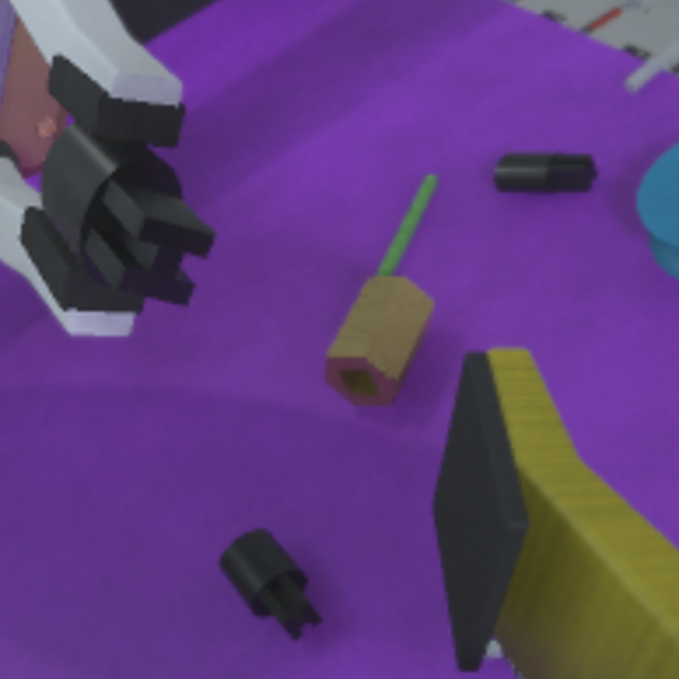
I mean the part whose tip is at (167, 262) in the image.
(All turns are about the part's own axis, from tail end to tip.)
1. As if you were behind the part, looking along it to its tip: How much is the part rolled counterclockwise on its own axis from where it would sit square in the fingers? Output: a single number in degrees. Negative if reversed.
10.2
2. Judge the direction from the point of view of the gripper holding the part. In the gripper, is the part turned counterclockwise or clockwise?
counterclockwise
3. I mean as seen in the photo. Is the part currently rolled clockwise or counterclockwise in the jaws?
clockwise
